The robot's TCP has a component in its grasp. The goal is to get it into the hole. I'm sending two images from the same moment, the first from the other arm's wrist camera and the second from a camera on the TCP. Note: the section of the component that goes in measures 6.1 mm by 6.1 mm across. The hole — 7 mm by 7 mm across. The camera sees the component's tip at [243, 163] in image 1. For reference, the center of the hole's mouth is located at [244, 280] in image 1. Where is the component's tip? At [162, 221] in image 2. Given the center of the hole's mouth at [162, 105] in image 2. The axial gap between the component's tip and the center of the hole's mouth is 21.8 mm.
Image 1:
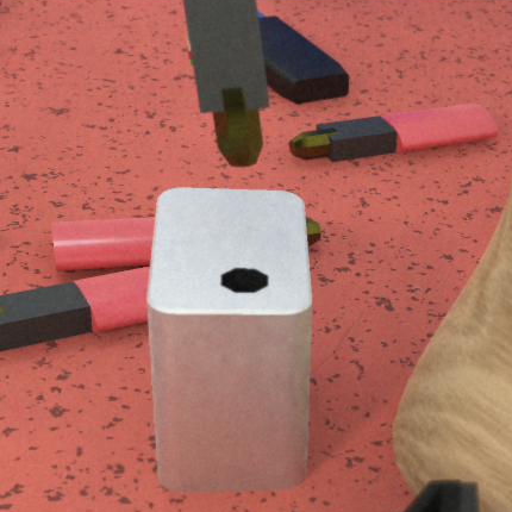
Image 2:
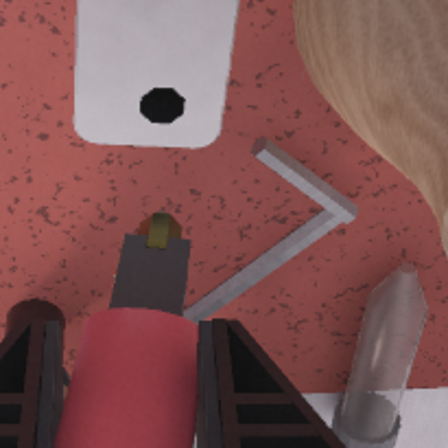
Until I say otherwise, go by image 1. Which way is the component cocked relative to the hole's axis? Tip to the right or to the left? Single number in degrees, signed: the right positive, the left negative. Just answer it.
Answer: 7
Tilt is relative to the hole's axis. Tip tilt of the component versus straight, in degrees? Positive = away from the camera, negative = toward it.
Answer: -10°
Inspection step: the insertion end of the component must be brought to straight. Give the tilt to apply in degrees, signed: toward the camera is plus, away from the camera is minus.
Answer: -10°
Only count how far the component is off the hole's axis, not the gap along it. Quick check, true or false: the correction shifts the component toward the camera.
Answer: False
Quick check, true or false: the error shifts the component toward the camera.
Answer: True
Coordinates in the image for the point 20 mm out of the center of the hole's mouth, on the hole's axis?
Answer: [243, 160]
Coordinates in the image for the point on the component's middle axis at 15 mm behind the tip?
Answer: [227, 54]
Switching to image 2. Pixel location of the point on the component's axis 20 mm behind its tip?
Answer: [148, 304]
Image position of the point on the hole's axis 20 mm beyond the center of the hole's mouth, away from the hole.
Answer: [164, 191]
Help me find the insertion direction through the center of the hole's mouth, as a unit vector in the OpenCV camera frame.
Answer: [0.00, -0.70, 0.71]
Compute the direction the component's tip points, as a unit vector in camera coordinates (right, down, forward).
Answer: [0.12, -0.56, 0.82]
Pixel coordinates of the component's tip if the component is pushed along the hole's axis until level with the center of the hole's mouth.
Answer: [159, 127]
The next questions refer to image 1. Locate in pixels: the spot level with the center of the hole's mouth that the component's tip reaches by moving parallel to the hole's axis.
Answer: [244, 295]
